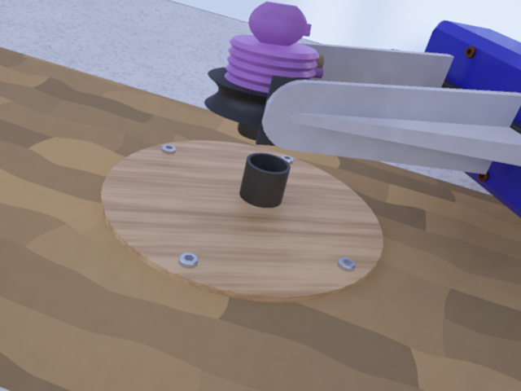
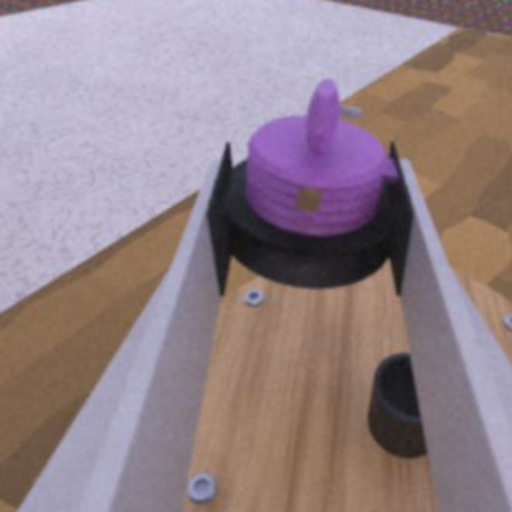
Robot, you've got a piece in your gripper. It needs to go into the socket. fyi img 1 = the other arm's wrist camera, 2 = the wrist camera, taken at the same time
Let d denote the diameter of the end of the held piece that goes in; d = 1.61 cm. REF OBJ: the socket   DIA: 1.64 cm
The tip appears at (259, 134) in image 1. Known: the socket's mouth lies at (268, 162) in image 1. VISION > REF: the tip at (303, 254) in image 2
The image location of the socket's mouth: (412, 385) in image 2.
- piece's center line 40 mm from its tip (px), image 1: (279, 14)
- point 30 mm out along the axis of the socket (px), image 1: (284, 96)
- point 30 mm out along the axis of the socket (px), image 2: (433, 301)
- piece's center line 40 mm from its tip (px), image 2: (324, 103)
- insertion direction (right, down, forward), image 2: [-0.02, 0.81, 0.59]
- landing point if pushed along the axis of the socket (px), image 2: (302, 322)
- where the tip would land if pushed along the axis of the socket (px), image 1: (246, 196)

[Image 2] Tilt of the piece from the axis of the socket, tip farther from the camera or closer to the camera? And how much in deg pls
closer, 2°

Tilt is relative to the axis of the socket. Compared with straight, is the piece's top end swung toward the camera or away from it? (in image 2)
The top end is swung away from the camera.

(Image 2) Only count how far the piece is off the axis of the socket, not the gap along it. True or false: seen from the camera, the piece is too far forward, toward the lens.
False

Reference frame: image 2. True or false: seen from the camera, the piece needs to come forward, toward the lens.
True

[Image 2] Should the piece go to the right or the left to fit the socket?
It should go to the right.

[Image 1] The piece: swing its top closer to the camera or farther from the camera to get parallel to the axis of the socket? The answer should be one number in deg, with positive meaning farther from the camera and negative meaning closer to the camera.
-4

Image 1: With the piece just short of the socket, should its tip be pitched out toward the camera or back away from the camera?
Back away from the camera

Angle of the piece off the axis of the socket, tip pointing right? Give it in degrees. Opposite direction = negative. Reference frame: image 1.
3
